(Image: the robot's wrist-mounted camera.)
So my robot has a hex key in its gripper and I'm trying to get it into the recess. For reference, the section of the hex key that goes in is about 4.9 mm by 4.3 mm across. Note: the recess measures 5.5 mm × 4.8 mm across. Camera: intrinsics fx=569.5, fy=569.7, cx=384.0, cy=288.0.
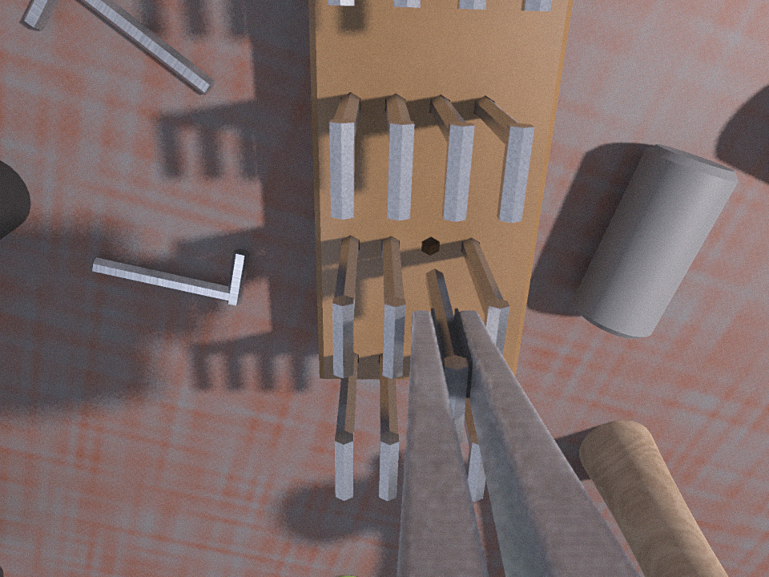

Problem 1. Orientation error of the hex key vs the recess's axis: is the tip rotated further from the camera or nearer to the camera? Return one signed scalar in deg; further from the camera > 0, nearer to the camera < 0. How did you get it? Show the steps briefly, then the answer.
If it were straight, the hex key would be seen about 26° from end-on
It's seen about 25° from end-on
Its tail end leans 26 - 25 = 1° nearer to the camera, so its tip points further from the camera
So: 1

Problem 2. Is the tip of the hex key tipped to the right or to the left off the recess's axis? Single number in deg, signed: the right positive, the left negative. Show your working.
Tip at (434, 277)
30 mm back along its center line: (447, 338)
If it were straight, that would be at (447, 339)
The difference has a component of 0.1 px to the left
At about 4.96 px/mm, that's 0.1 / 4.96 = 0.0 mm
Its tail end leans asin(0.0 / 30) = 0° that way
So: 0

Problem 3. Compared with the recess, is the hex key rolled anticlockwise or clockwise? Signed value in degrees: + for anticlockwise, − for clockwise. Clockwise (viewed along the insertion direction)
1

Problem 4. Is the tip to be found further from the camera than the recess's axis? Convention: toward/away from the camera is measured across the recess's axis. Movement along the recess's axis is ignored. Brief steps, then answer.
Tip at (434, 277), recess at (430, 246)
Gap along the axis ≈ 11.0 mm
Pushed straight in, it lands at (430, 259)
Its miss has a component of 13.0 px further from the camera
Scale that way ≈ 3.46 px/mm
Offset = 13.0 / 3.46 = 3.8 mm
So: Yes
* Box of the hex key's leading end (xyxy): [425, 268, 442, 285]
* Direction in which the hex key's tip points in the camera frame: [-0.01, -0.43, 0.90]
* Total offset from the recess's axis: 3.8 mm
